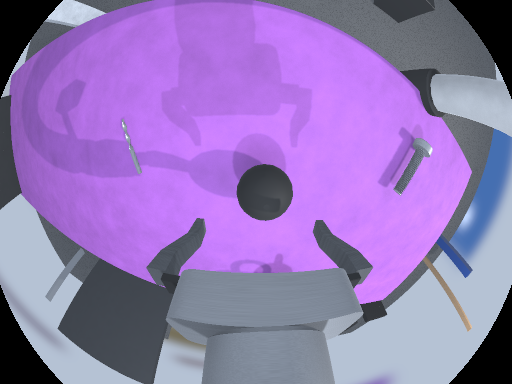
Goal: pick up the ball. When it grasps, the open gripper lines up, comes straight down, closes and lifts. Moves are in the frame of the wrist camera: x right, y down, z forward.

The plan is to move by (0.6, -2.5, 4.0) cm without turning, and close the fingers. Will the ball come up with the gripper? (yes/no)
yes
